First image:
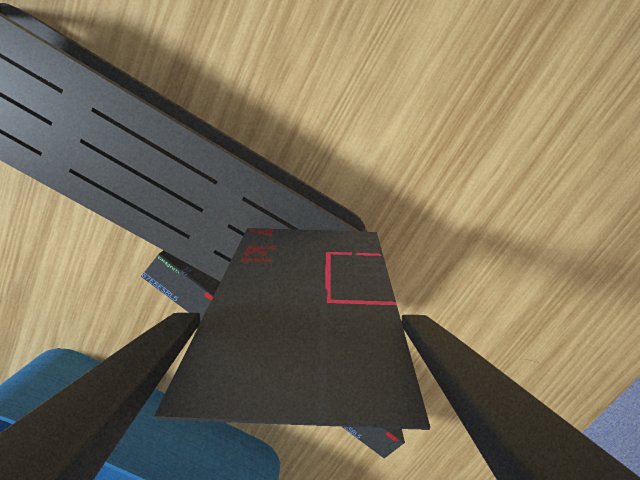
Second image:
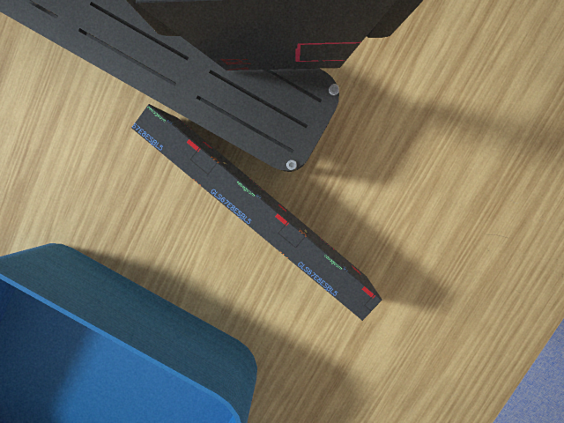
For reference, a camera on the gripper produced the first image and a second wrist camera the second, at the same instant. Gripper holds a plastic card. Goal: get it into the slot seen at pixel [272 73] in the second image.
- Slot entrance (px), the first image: (299, 231)
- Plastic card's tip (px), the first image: (311, 230)
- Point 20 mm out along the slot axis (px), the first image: (294, 246)
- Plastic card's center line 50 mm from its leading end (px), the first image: (303, 306)
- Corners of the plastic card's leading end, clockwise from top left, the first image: (250, 227), (373, 231), (373, 233), (250, 229)
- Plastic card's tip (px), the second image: (282, 68)
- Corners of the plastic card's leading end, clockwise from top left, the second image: (229, 68), (337, 66), (337, 68), (229, 70)
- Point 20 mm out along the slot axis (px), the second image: (267, 56)
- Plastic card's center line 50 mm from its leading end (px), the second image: (276, 41)
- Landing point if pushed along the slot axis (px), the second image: (282, 69)
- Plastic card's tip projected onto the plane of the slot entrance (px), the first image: (312, 229)
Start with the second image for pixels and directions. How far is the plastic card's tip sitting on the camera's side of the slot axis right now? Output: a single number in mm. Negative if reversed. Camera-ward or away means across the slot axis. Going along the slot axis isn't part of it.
-0.2
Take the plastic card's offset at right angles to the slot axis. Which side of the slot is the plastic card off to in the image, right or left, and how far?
Right, 5.5 mm
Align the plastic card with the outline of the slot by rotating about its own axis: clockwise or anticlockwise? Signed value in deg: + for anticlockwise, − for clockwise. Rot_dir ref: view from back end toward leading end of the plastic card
-30
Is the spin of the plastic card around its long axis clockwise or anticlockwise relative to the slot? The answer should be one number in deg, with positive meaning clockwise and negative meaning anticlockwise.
-30
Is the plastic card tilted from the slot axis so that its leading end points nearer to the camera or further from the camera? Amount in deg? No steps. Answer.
Further, 10°
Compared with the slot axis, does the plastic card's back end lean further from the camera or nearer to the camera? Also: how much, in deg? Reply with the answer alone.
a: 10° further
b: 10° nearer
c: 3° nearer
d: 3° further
b
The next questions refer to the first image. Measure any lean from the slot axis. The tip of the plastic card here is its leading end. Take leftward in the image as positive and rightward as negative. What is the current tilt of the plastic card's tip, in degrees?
3°
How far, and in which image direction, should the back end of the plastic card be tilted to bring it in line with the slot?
3° to the left
